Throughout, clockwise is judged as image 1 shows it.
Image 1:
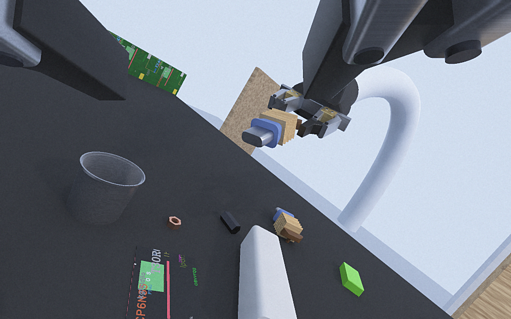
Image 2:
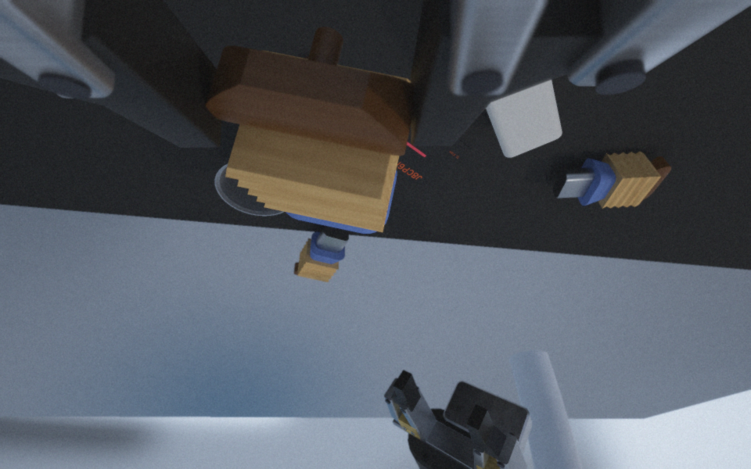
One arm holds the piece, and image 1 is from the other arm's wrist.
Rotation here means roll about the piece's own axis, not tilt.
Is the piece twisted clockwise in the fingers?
No
